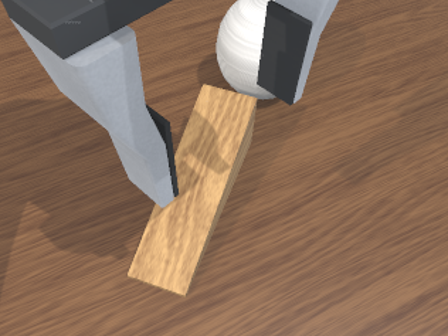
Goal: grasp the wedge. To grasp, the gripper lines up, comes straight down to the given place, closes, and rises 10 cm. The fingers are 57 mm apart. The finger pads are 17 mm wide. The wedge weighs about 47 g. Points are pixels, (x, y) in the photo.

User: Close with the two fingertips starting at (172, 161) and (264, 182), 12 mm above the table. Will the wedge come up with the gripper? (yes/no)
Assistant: yes
